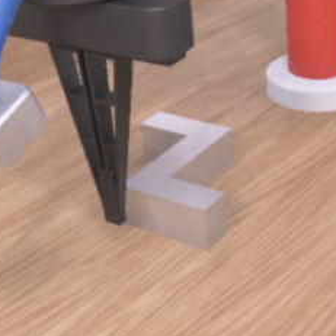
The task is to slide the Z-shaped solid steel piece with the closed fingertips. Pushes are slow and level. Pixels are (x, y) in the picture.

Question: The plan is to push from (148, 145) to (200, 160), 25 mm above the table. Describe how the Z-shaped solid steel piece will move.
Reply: It slides, and turns clockwise by about 15° (seen from above).
